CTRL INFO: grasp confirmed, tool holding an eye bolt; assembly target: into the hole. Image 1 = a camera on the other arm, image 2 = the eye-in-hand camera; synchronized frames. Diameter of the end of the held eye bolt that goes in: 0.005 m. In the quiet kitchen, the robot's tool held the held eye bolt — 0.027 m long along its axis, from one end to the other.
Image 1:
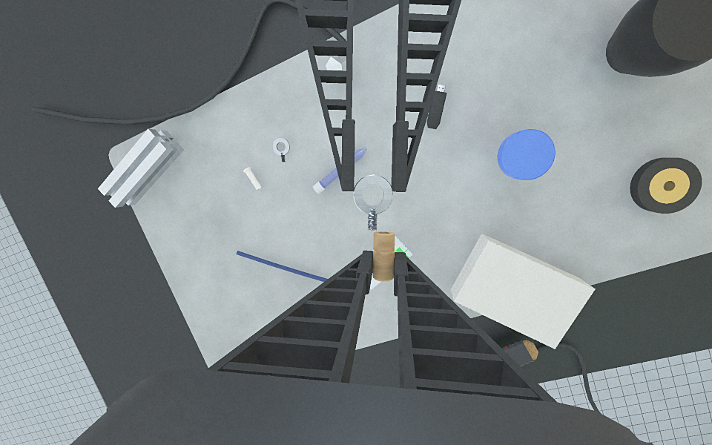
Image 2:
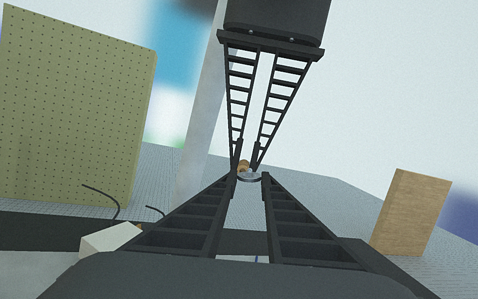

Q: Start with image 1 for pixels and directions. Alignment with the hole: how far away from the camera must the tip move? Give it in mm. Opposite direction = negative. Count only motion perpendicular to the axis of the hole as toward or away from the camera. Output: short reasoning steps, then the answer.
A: Image 1: tip at [372, 229], hole at [384, 232]
Image 2: tip at [249, 170], hole at [242, 171]
Let g be the gap along the axis, d the offset away from image 1's camera, and s the offset to the right in image 1
s ≈ -6.1 mm
In image 1 it looks 1.4 mm out along the axis: 0.99 g + 0.15 d = 1.4
In image 2 it looks -1.9 mm out along the axis: 0.3 g + 0.95 d + 0.02 s = -1.9
Solving: g = 1.8 mm, d = -2.4 mm
Final answer: +2.4
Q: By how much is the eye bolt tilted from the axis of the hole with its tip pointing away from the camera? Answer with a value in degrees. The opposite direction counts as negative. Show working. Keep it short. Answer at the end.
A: If it were straight, the eye bolt would be seen about 82° from end-on
It's seen about 81° from end-on
Its rear end leans 82 - 81 = 1° towards the camera, so its tip points away from the camera
Final answer: +1
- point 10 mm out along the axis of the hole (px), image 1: [384, 213]
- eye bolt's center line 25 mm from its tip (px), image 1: [373, 179]
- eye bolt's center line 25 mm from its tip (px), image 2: [248, 179]
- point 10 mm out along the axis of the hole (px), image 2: [241, 174]
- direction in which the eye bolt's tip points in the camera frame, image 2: [0.07, -0.19, 0.98]
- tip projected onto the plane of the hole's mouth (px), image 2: [249, 169]
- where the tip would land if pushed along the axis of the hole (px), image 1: [372, 233]
